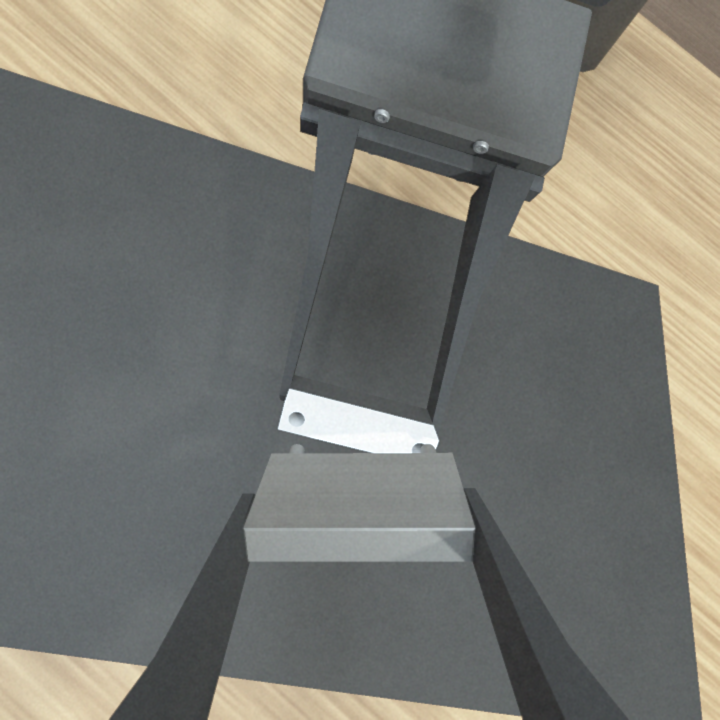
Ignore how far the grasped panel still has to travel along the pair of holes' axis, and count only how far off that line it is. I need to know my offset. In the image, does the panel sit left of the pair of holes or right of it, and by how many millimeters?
Right of it, 0.9 mm
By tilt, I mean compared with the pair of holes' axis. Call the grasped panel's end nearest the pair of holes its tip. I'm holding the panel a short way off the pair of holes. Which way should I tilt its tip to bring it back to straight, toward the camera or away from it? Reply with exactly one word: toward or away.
away
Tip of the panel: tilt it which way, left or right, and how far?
2° to the left
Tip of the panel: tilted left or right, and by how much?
Right by 2°
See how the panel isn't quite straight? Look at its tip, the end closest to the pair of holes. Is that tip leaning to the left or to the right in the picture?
Right
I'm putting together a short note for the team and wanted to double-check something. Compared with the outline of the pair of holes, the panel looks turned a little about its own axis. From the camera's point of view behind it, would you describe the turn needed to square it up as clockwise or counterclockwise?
Clockwise
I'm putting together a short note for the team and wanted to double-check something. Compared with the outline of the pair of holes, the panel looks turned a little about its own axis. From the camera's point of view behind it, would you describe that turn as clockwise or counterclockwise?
Counterclockwise
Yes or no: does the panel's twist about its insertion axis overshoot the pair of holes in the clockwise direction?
No
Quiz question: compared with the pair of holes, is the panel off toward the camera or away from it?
Away from it
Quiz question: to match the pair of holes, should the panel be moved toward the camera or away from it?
Toward it
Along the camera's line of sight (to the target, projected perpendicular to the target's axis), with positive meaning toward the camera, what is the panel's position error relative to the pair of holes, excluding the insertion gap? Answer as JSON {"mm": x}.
{"mm": -2.8}
